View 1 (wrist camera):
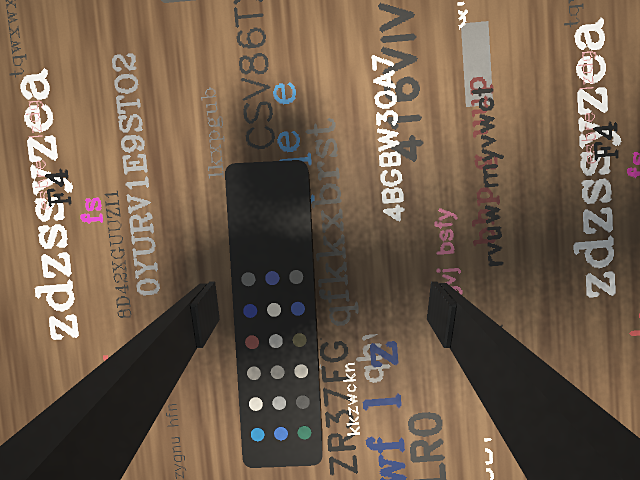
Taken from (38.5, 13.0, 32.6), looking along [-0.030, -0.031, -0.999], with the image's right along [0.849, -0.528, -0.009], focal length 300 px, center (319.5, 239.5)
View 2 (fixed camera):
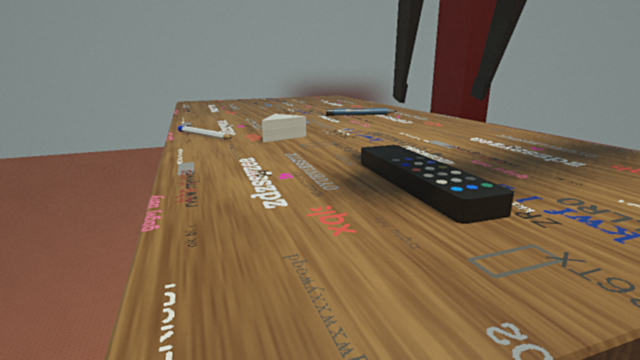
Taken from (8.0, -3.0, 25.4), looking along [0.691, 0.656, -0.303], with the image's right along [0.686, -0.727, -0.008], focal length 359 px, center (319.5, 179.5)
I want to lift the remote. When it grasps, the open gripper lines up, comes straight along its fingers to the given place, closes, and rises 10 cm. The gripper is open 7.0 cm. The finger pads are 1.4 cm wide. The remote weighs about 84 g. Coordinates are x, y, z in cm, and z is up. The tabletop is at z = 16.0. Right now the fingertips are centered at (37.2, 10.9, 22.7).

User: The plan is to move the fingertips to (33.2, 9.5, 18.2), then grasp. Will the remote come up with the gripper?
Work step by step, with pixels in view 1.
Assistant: Open fingertips: (195, 346) and (339, 346)
Their height above the table: 2.2 cm
Way in: clear.
Between the pads: nothing. They close 0.4 cm short of it.
Answer: No.

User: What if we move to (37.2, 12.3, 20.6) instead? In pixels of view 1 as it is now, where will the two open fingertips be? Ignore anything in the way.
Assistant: (217, 259) and (392, 258)

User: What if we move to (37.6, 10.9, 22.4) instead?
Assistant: (229, 293) and (435, 292)

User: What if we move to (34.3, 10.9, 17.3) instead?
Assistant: (206, 305) and (342, 305)

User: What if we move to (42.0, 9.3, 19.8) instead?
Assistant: (354, 257) and (519, 257)
